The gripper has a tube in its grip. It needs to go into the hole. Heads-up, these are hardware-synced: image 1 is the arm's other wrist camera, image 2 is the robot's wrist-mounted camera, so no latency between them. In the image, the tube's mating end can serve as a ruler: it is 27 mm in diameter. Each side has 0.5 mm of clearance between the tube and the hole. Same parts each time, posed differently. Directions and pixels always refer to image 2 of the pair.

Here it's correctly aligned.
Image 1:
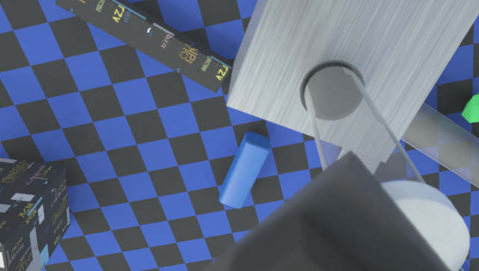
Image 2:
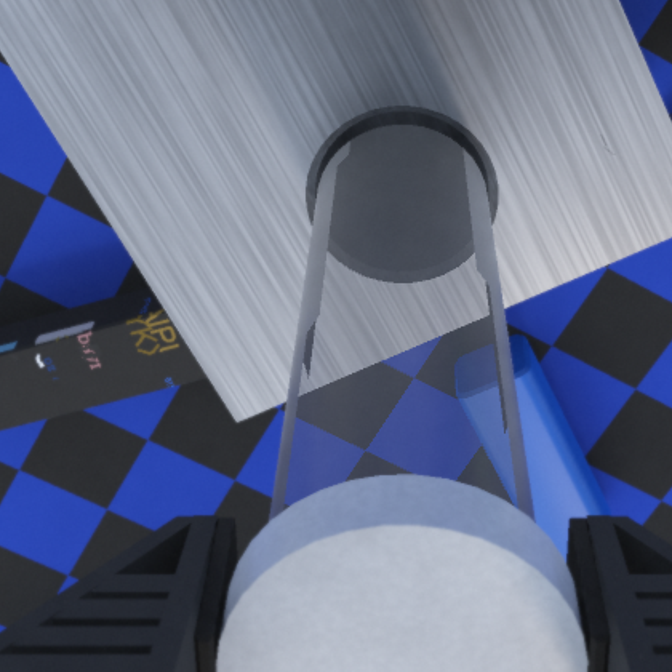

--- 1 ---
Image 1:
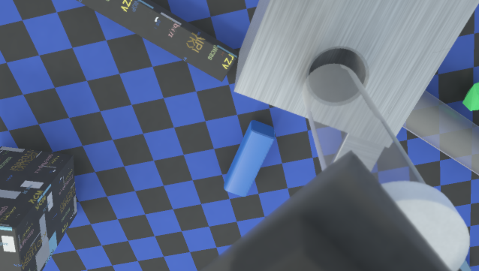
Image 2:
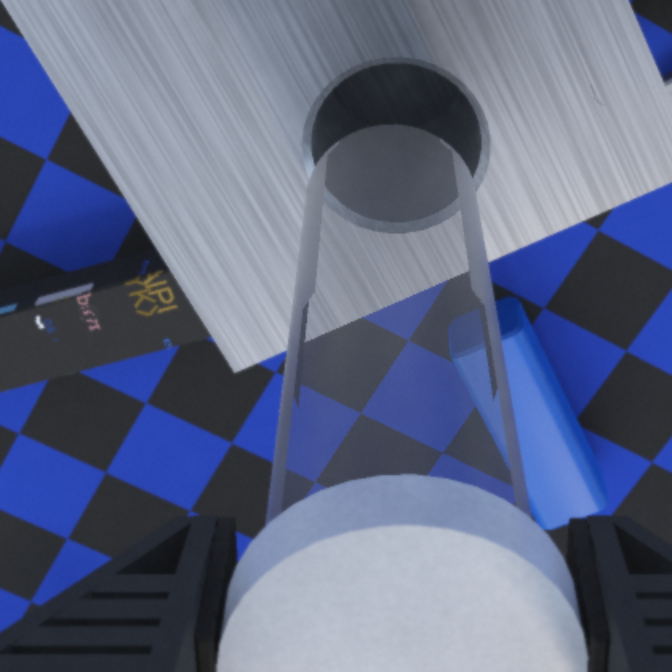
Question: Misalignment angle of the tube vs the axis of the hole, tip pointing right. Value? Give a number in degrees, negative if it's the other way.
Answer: -1

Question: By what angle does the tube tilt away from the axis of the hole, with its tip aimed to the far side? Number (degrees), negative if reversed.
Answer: 0

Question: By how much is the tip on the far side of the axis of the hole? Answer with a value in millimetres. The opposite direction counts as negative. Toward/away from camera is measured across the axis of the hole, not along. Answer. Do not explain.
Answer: 5.4
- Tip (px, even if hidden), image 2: (391, 202)
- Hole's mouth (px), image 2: (396, 147)
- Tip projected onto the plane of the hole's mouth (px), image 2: (391, 178)
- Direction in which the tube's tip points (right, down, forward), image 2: [-0.02, -0.41, 0.91]

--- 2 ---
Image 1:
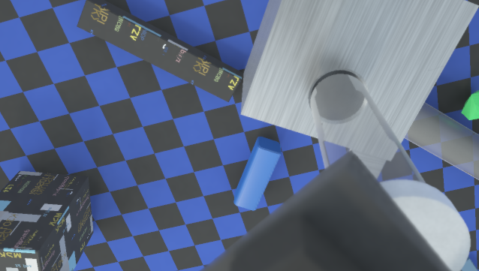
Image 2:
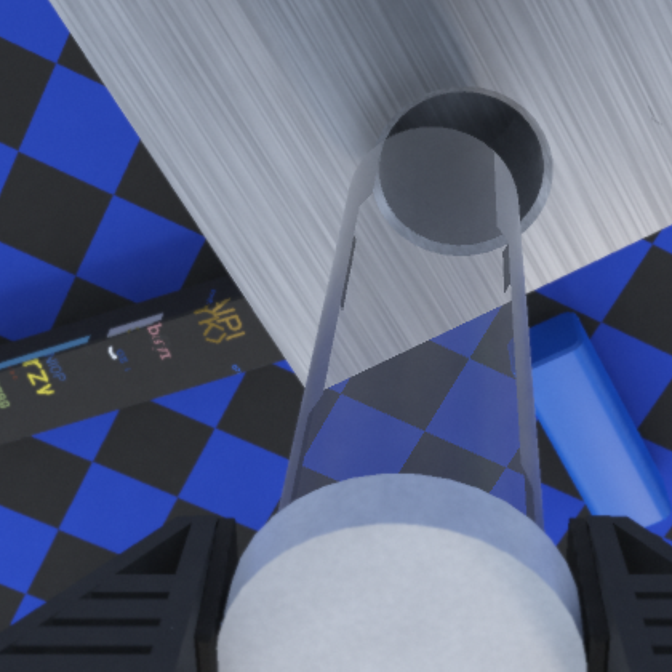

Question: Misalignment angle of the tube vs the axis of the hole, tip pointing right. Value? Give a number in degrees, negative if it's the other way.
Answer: 3

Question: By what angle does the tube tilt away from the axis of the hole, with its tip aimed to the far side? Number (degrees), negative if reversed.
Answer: 0

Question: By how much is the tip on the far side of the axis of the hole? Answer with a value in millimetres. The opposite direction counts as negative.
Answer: -1.1
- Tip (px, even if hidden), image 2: (432, 204)
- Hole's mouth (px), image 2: (461, 173)
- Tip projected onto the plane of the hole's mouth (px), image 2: (430, 169)
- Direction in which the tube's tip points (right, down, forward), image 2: [0.05, -0.41, 0.91]

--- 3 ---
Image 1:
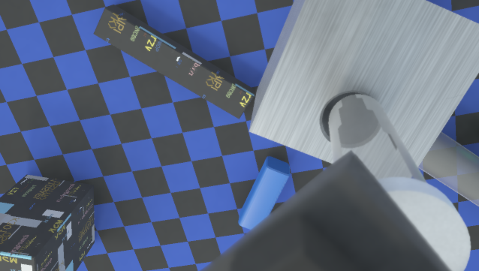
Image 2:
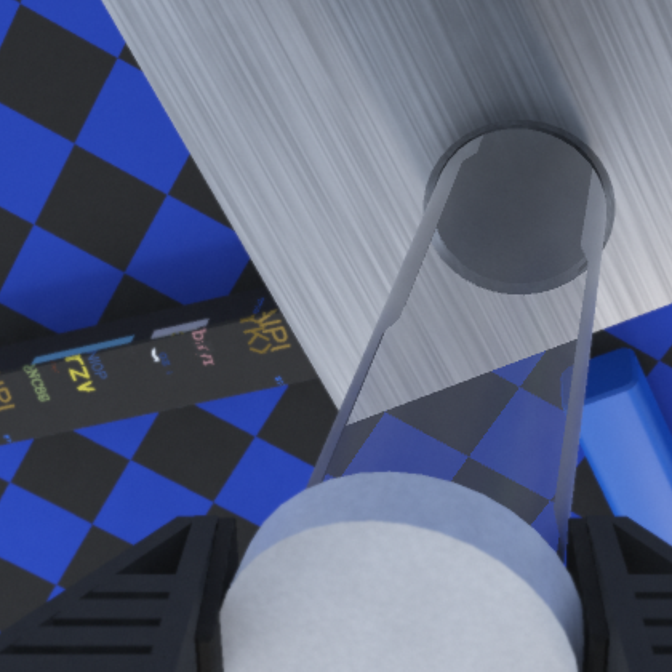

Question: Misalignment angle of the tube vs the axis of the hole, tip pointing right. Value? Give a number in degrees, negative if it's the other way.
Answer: 6

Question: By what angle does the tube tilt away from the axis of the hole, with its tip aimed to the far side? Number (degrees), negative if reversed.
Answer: 0

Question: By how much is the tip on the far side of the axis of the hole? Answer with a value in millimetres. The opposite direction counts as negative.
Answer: -2.5
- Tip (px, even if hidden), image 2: (520, 207)
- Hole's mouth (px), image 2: (518, 209)
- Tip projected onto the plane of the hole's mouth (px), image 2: (520, 195)
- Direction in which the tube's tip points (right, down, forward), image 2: [0.19, -0.40, 0.90]
